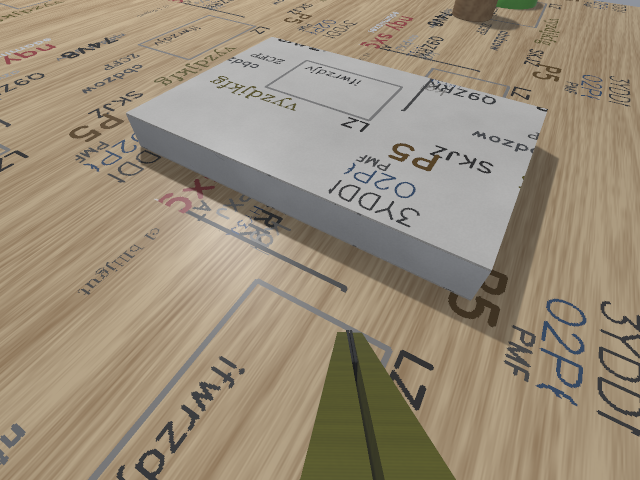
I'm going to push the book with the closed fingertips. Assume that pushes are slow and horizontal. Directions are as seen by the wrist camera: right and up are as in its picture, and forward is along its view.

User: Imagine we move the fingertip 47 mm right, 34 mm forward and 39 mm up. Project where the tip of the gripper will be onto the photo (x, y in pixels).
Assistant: (454, 223)

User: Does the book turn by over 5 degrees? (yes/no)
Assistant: yes

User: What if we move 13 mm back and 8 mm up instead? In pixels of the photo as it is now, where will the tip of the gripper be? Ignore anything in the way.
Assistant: (352, 329)
